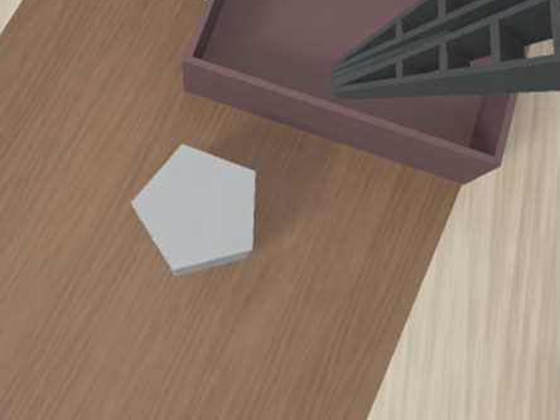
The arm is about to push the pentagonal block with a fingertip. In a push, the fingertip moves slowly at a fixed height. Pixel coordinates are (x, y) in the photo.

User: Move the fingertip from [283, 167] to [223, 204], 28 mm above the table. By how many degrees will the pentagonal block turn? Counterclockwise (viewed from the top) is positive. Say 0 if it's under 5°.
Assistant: 0
